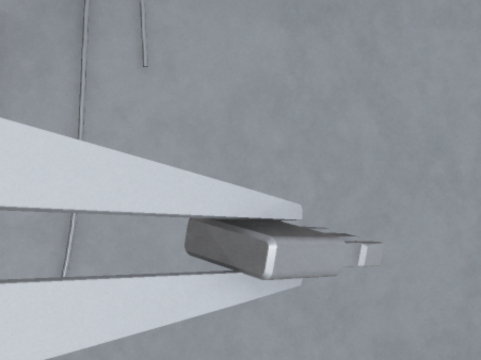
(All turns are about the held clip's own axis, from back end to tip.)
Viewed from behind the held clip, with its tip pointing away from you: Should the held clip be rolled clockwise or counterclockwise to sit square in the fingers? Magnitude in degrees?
12.6° counterclockwise
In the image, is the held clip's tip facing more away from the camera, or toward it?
Away
